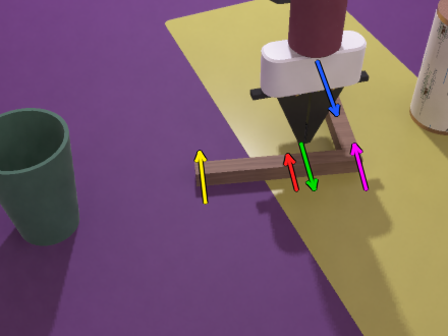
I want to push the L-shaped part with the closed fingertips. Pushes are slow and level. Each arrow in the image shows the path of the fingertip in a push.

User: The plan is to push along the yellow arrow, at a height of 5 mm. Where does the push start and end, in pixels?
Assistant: From (205, 202) to (199, 152)

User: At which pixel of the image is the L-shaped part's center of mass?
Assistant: (303, 145)

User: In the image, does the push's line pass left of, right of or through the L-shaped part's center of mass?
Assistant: Left of it

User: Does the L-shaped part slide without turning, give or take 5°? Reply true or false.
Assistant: false
